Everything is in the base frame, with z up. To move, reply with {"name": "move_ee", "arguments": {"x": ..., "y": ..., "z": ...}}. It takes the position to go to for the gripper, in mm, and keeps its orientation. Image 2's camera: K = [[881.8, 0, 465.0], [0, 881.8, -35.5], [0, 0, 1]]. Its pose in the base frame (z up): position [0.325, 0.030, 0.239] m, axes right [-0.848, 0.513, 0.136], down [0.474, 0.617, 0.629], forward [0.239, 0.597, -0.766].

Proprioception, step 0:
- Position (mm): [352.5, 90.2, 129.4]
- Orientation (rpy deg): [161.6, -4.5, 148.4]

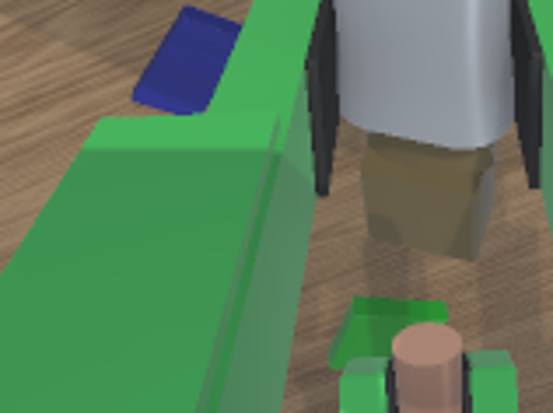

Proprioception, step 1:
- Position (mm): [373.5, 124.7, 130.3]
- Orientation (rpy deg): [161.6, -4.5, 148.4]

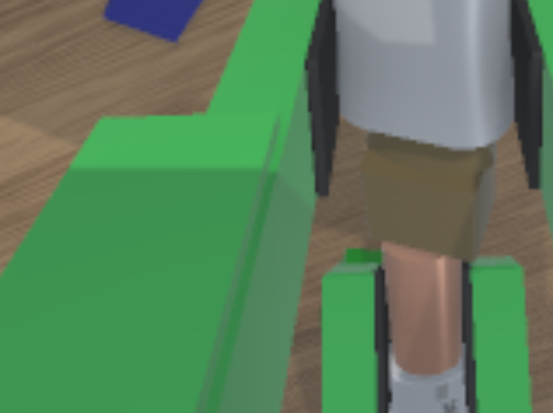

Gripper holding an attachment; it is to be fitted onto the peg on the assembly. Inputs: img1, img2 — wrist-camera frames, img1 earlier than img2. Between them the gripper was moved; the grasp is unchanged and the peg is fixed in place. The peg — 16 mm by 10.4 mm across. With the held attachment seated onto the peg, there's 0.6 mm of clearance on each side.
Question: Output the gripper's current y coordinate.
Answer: 124.7
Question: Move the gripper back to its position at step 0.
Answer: {"name": "move_ee", "arguments": {"x": 352.5, "y": 90.2, "z": 129.4}}
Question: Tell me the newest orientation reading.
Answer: [161.6, -4.5, 148.4]
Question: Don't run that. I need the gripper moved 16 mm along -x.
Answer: {"name": "move_ee", "arguments": {"x": 357.5, "y": 124.7, "z": 130.3}}
